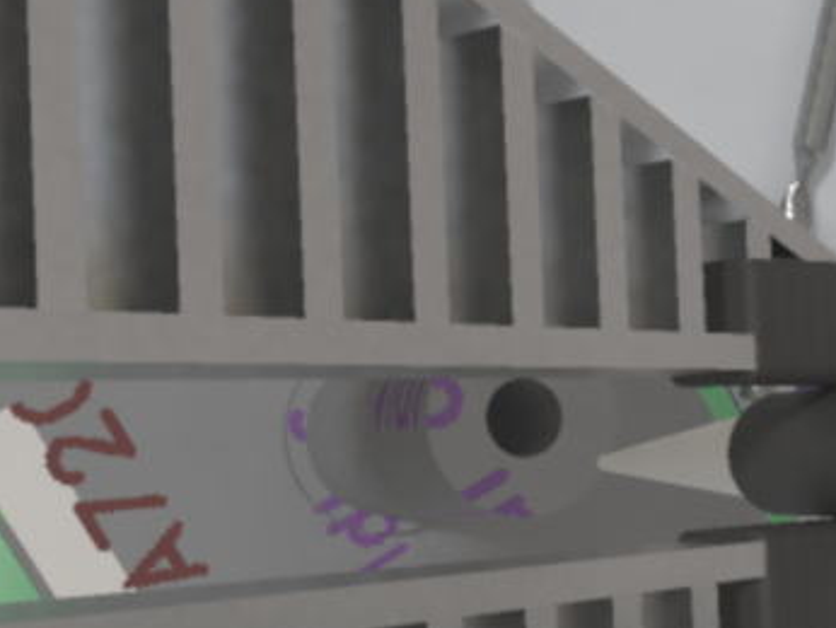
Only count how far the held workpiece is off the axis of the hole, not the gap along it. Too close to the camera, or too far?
Too far.
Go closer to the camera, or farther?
Closer.
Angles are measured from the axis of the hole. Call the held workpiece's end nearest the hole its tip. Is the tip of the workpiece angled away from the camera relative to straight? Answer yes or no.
yes
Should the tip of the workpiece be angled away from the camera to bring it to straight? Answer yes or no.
no
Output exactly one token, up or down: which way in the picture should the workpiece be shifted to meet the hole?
up
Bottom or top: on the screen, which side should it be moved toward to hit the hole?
top
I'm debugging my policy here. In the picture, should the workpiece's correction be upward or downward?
Upward
